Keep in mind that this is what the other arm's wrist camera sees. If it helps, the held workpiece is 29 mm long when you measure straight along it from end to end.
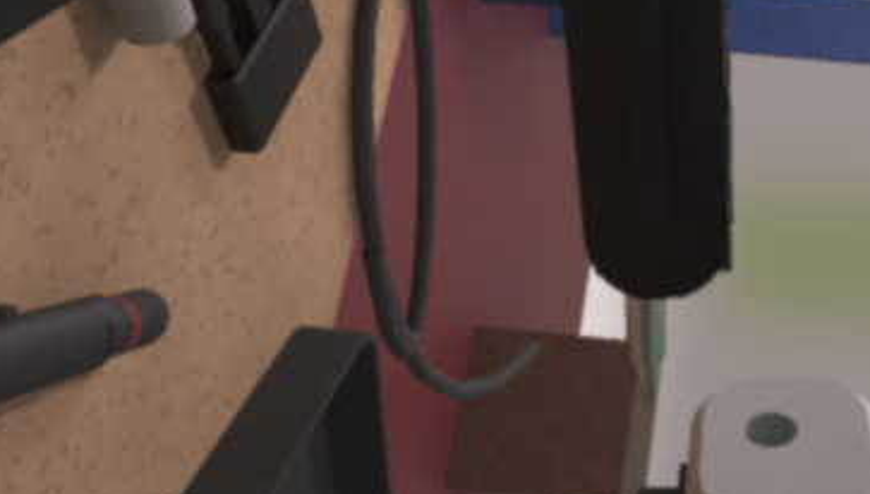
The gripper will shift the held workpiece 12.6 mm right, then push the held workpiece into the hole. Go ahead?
Yes. It's already straight, so go ahead.

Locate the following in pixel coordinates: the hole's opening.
[771, 429]

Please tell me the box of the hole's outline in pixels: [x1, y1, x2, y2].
[743, 412, 798, 447]

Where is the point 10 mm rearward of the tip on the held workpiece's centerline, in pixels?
[645, 315]

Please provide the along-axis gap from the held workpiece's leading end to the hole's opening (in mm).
4.1 mm

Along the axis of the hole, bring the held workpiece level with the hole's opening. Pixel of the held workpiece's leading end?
[650, 434]

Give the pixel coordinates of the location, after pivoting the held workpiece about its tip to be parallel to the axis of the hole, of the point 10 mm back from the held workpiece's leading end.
[645, 315]

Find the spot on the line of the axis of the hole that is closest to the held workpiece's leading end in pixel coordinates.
[771, 396]

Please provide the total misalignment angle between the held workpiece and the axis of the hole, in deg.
0 deg
